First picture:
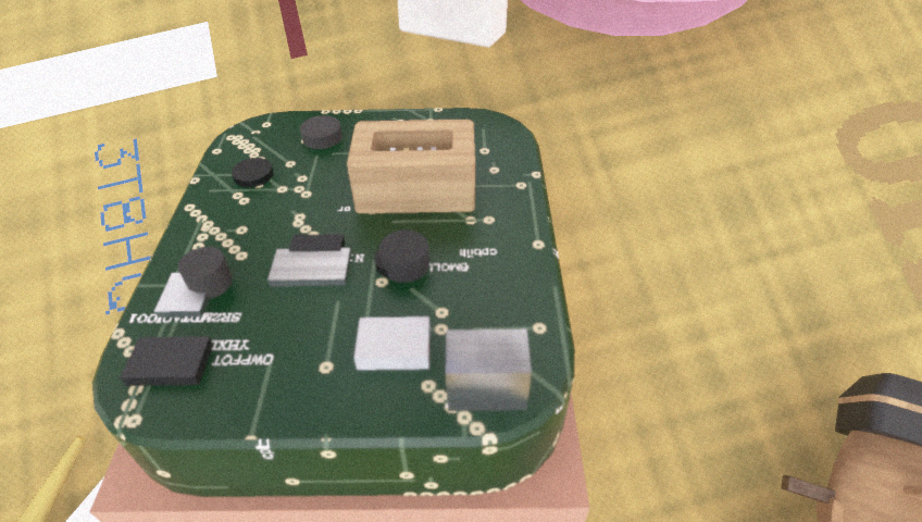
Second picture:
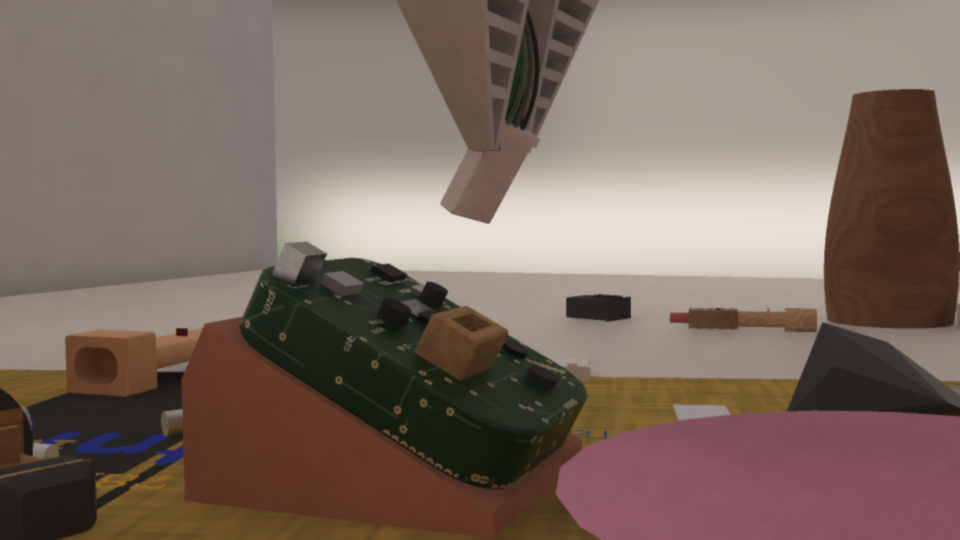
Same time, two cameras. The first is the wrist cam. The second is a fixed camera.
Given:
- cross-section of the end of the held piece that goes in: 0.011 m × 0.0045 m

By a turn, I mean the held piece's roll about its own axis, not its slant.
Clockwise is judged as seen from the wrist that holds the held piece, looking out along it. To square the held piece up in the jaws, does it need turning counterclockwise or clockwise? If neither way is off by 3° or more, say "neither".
counterclockwise
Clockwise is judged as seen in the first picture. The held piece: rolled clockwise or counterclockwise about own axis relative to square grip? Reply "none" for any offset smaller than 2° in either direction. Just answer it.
clockwise
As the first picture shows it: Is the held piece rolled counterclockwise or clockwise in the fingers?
clockwise
